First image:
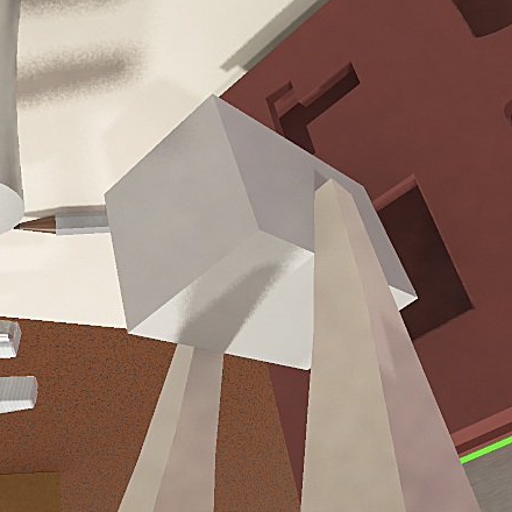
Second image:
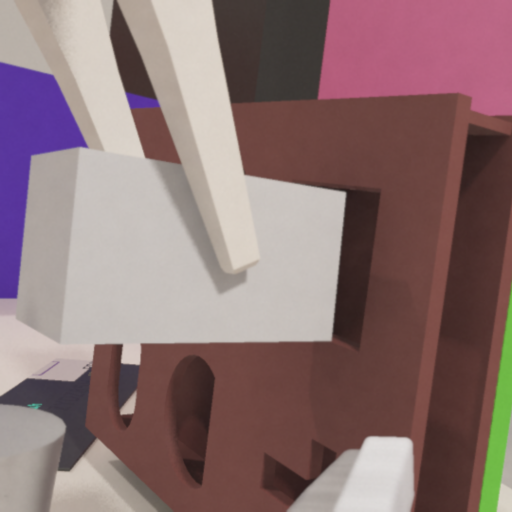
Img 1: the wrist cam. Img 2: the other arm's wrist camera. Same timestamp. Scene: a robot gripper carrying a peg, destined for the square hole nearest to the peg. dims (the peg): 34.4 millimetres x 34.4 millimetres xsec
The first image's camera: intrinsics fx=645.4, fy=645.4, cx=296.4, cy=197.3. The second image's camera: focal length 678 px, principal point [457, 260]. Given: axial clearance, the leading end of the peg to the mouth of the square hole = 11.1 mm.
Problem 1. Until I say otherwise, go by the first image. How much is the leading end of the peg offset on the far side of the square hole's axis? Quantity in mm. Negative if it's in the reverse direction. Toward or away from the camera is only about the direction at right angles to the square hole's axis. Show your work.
The first image: tip at [336, 276], square hole at [378, 275]
The second image: tip at [299, 261], square hole at [323, 259]
Let g be the gap along the axis, d the offset away from the first image's camera, and s the offset downward in the first image
s ≈ 4.2 mm
In the first image it looks 9.8 mm out along the axis: 0.58 g + 0.81 d - 0.02 s = 9.8
In the second image it looks 5.8 mm out along the axis: 0.82 g - 0.35 d - 0.45 s = 5.8
Solving: g = 11.2 mm, d = 4.2 mm
Final answer: 4.2

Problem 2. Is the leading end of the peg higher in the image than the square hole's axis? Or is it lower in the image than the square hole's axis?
lower

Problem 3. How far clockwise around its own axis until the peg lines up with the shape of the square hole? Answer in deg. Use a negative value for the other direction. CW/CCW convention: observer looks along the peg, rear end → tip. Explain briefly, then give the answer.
Across its tip, its midline runs from [286, 310] to [389, 238]
Matched to the square hole, that would run from [285, 306] to [390, 242]
So it's rolled about 4° anticlockwise
Final answer: 4

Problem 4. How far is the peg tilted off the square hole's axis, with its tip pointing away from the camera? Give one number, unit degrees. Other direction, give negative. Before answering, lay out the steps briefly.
If it were straight, the peg would be seen about 39° from end-on
It's seen about 37° from end-on
Its rear end leans 39 - 37 = 2° nearer to the camera, so its tip points further from the camera
Final answer: 2

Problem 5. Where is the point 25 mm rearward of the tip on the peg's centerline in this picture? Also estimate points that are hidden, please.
[273, 250]

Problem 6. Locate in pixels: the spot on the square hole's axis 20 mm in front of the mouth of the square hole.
[333, 256]

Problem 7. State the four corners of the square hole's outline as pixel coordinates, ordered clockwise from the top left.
[304, 250], [413, 177], [471, 307], [342, 377]

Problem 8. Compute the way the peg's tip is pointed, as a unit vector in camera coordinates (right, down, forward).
[0.61, 0.32, 0.73]

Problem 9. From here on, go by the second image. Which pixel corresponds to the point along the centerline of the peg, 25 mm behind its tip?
[201, 253]

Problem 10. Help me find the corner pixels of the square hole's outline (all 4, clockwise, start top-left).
[293, 182], [378, 191], [357, 348], [275, 317]

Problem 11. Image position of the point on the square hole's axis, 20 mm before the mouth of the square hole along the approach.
[254, 255]

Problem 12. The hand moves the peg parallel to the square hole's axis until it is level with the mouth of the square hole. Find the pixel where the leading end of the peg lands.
[336, 263]

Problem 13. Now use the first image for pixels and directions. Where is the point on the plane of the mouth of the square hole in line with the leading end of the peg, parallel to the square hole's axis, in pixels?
[360, 285]

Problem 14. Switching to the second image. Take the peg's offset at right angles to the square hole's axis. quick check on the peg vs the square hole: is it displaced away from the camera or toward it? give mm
toward the camera, 5.9 mm

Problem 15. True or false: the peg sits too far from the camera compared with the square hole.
False
